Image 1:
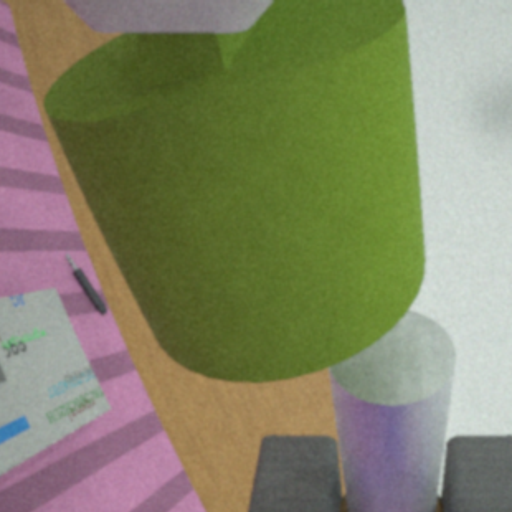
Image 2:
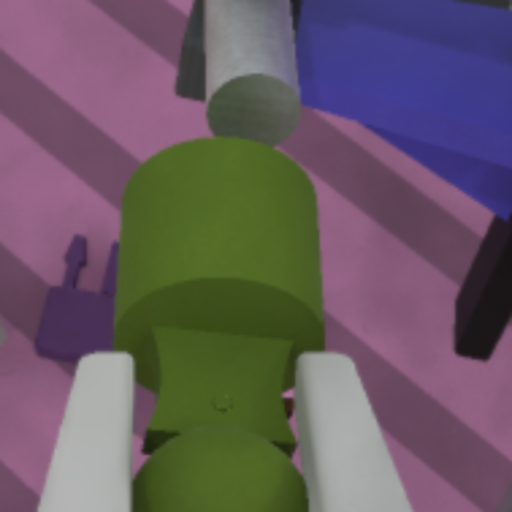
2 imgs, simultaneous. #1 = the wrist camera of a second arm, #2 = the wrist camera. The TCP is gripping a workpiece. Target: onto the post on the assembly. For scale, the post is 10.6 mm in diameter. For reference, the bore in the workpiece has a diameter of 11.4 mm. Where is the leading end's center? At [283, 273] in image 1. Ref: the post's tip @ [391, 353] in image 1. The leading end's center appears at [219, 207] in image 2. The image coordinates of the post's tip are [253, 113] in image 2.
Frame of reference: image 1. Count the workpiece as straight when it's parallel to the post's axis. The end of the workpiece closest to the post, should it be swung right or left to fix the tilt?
It should be swung left.

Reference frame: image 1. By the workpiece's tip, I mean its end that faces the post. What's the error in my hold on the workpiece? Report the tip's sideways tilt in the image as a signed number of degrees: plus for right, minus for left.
5°
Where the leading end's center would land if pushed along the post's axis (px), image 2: [218, 169]

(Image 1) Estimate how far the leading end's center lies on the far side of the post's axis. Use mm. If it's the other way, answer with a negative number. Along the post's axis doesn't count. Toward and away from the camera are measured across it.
3.6
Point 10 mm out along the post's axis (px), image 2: [256, 172]
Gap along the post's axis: 6.6 mm
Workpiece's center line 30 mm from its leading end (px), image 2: [218, 430]
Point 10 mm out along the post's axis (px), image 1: [391, 259]
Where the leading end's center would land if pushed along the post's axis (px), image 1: [293, 331]

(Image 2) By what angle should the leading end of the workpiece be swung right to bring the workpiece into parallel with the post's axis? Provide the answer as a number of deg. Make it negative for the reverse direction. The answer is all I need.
-1

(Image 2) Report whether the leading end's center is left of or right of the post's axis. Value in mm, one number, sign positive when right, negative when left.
-4.3

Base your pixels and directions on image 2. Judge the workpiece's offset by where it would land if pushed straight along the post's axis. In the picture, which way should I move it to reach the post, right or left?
right
